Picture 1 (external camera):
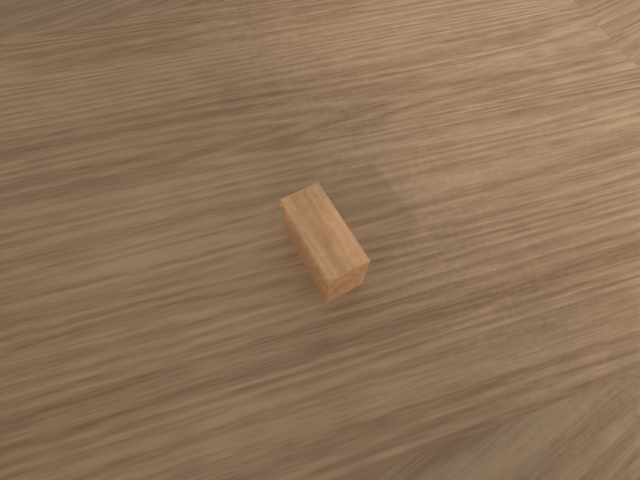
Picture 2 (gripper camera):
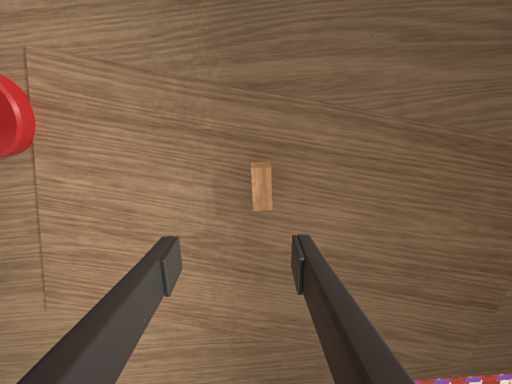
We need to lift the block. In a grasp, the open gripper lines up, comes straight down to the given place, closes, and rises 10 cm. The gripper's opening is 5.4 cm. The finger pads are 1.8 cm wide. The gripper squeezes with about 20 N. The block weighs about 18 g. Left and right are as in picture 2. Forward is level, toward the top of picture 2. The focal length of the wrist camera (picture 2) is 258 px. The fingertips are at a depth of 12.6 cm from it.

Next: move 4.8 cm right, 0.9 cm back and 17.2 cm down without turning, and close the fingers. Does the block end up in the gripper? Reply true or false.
false

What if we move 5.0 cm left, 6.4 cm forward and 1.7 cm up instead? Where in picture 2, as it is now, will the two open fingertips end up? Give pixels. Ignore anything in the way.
[7, 116] and [162, 115]

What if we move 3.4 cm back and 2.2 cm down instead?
[195, 283] and [284, 282]

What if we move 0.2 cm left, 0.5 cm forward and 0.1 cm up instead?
[176, 244] and [288, 243]

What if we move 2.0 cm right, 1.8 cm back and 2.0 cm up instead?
[217, 312] and [340, 310]

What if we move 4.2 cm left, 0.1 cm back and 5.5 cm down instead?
[141, 212] and [219, 211]

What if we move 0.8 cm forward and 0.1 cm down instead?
[180, 237] and [291, 236]

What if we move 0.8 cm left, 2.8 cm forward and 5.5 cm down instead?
[187, 171] and [269, 170]

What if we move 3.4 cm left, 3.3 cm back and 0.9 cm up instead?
[113, 322] and [222, 320]
